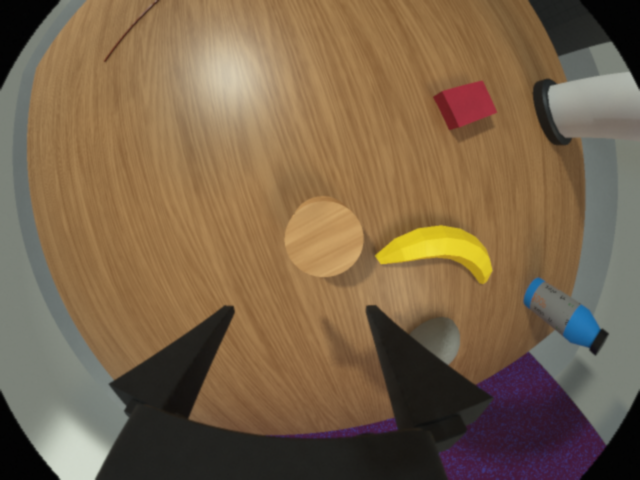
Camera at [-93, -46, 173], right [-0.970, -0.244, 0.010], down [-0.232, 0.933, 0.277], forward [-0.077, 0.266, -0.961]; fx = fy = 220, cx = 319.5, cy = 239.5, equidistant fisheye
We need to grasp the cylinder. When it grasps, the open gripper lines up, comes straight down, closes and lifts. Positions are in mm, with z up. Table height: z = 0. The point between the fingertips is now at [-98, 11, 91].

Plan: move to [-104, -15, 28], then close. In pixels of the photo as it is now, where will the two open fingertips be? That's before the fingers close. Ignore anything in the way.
[278, 227] and [367, 226]

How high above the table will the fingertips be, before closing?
28 mm

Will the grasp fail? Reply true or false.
false

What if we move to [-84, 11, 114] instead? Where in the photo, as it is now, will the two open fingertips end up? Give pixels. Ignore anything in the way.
[185, 328] and [340, 337]

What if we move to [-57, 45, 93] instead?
[168, 334] and [265, 347]

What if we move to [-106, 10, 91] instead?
[250, 311] and [381, 309]

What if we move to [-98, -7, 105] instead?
[226, 289] and [390, 287]
